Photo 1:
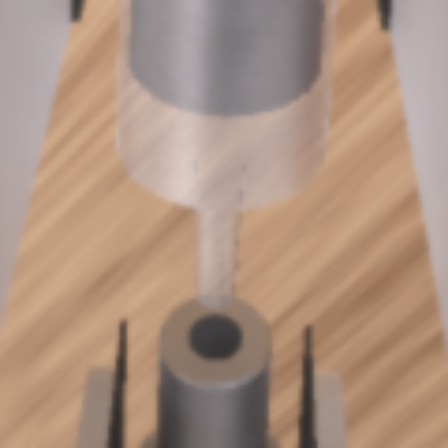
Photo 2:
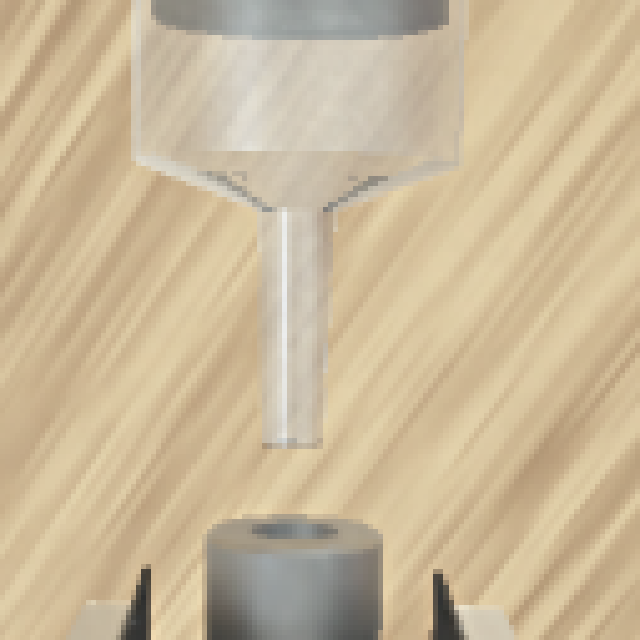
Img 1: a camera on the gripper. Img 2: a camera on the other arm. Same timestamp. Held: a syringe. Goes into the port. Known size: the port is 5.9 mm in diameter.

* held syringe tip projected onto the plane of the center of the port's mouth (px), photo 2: (290, 531)
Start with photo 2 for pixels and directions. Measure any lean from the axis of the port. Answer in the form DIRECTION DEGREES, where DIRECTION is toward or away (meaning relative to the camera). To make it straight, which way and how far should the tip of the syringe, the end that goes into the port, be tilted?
away 5
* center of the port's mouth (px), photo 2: (293, 531)
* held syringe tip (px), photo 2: (291, 444)
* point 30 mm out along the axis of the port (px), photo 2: (300, 74)
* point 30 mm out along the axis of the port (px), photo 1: (224, 101)
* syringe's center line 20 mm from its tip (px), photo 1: (222, 125)
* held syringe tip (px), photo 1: (215, 294)
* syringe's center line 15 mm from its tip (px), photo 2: (296, 216)
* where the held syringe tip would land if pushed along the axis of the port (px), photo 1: (213, 338)
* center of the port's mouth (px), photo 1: (215, 337)
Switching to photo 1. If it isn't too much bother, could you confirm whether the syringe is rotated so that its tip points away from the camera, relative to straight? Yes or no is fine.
No
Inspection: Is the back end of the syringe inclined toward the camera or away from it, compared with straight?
The back end is inclined 5° away from the camera.
